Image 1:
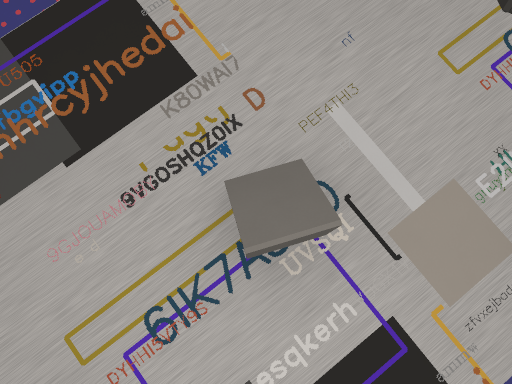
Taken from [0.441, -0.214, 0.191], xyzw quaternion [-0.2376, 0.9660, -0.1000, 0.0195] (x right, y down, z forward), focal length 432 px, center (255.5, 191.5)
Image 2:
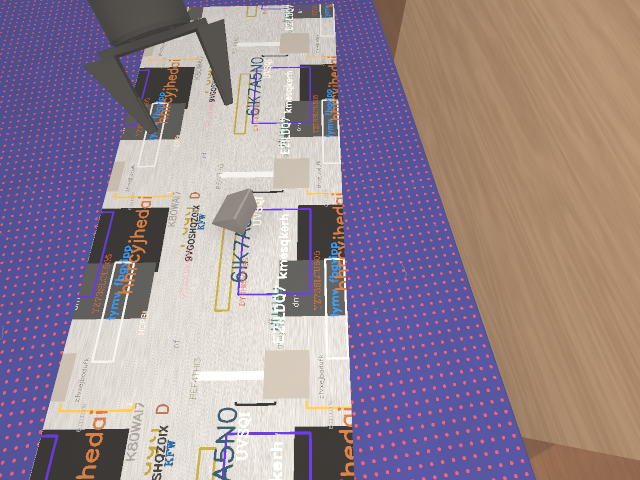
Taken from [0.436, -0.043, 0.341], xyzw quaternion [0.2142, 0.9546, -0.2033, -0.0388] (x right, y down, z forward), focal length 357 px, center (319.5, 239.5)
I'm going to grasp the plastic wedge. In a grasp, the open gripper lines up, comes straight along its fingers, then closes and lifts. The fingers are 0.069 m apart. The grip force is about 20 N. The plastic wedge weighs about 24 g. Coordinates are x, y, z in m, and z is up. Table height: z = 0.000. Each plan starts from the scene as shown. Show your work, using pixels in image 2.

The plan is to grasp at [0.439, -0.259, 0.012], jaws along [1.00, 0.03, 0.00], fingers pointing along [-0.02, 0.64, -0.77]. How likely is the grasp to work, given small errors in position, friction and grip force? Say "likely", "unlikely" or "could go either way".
Open fingertips: [204, 211] and [264, 185]
Their height above the table: 0.012 m
Way in: clear.
The fingers overlap it by 0.007 m from their tips.
They meet a corner or a slope.
That's too steep for friction to hold.
Answer: unlikely

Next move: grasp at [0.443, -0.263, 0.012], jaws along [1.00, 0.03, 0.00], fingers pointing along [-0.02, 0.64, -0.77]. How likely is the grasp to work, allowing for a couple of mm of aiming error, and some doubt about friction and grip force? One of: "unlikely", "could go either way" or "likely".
Open fingertips: [200, 209] and [261, 184]
Their height above the table: 0.012 m
Way in: clear.
The fingers overlap it by 0.004 m from their tips.
They meet a corner or a slope.
That's too steep for friction to hold.
Answer: unlikely
